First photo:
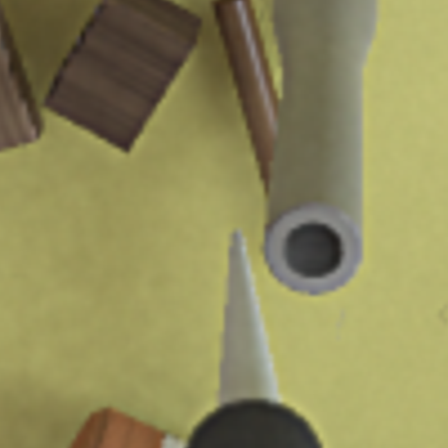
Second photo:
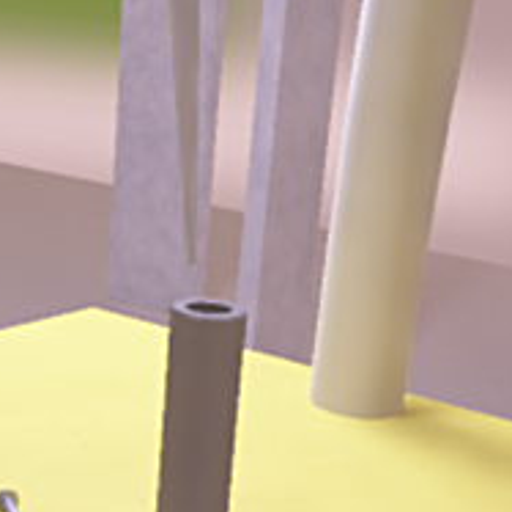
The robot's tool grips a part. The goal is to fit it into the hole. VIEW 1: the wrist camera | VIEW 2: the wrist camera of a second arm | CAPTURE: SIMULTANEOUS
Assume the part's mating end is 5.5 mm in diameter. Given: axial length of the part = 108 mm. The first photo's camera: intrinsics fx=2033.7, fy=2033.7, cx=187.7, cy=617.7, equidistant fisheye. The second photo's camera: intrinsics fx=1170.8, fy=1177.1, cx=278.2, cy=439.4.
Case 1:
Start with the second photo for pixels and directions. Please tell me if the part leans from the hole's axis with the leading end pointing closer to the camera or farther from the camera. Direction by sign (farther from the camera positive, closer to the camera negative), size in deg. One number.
-3.1
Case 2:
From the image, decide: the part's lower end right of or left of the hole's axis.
Left
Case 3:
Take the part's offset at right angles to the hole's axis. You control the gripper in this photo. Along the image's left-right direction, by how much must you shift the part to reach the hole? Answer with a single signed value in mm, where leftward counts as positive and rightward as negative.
-3 mm
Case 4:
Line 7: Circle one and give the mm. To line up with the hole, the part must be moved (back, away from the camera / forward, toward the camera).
Back, away from the camera, 8 mm
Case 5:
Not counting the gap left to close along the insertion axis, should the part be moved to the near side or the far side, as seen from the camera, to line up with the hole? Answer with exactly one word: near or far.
far
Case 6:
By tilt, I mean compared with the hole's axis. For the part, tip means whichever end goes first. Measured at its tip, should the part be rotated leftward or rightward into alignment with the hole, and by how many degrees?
Leftward, 5.9°
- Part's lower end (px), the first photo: [236, 235]
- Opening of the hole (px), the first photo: [313, 250]
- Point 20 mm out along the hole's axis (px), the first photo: [308, 337]
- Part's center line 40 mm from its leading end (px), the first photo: [248, 393]
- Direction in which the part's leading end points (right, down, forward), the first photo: [0.00, -0.47, 0.88]
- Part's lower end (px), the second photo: [191, 264]
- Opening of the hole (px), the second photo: [209, 308]
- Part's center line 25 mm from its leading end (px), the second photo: [185, 34]
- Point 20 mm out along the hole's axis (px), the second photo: [222, 142]
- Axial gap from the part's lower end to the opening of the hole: 7 mm
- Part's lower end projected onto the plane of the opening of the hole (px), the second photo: [186, 322]
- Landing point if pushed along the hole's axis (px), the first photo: [240, 208]
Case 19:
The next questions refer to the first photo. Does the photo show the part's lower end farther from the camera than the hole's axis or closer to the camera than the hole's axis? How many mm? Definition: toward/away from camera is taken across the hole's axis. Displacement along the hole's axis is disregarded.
Closer, 4 mm
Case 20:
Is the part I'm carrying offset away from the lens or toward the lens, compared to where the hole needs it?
It's offset toward the lens.
